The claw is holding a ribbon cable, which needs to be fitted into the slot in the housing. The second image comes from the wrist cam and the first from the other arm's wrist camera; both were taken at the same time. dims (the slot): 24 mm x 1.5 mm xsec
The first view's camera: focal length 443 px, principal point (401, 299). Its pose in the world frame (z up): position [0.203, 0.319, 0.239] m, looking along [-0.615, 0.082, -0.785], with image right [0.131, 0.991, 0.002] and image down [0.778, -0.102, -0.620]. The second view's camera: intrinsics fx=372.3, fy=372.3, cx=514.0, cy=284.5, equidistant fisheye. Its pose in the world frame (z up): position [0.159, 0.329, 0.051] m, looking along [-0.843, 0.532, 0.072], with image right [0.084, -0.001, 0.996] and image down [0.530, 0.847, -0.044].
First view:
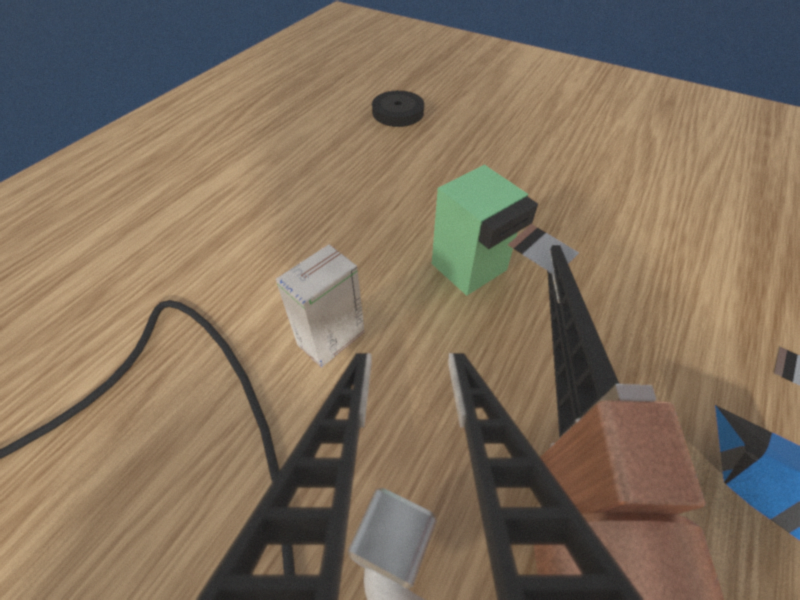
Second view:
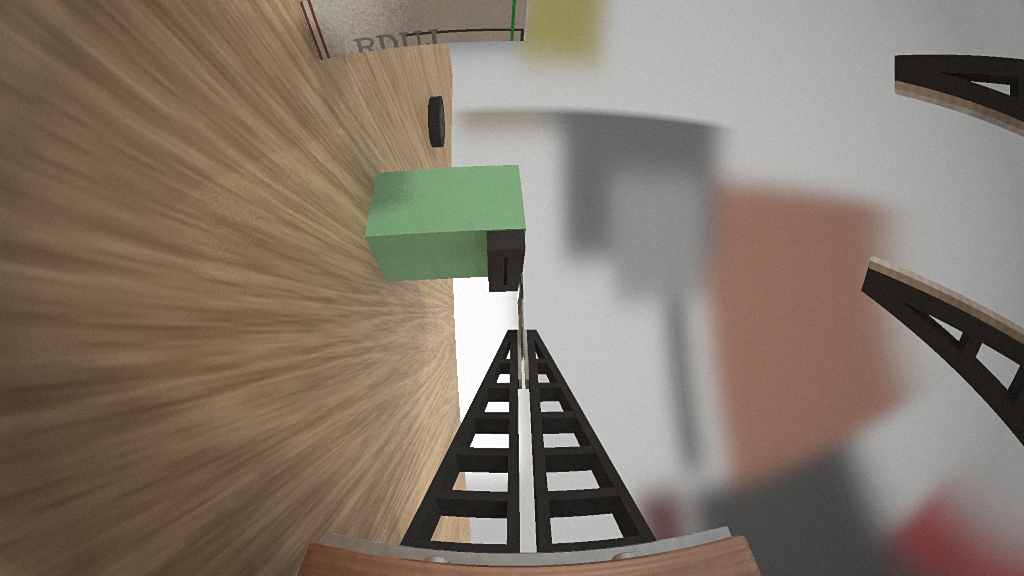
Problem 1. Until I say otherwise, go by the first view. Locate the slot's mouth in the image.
(514, 226)
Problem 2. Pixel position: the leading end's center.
(519, 234)
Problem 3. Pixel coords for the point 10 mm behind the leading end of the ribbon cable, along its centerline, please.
(534, 243)
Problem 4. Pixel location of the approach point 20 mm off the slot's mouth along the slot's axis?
(539, 245)
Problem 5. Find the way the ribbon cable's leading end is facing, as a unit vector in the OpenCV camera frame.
[-0.72, -0.57, 0.40]
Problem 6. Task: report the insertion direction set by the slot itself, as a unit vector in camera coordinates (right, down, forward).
[-0.61, -0.62, 0.49]
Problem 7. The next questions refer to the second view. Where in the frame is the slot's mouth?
(505, 272)
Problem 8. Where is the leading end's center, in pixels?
(519, 284)
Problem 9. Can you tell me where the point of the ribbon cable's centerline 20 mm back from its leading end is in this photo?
(521, 331)
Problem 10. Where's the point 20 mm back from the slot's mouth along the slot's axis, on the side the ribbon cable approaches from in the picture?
(508, 314)
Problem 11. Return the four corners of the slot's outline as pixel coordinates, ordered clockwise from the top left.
(504, 258), (508, 258), (506, 285), (503, 285)
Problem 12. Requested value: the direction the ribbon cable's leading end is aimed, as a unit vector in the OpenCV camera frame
[-0.02, -0.94, 0.34]
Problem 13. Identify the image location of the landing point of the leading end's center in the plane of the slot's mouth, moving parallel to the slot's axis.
(518, 264)
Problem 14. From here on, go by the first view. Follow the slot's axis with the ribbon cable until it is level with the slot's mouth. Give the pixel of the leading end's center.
(507, 225)
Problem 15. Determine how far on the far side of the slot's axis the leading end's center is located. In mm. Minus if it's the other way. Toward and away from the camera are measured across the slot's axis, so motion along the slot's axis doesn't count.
-8.7
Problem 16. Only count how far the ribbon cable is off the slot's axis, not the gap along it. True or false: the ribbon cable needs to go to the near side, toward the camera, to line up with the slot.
False
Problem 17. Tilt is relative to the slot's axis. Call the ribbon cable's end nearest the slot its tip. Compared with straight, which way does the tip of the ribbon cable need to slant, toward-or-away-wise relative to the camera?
Away from the camera
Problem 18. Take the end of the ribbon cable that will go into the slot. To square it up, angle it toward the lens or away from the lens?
Away from the lens
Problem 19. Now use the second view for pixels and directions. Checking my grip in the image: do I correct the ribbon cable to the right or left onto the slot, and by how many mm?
Left, 5.8 mm
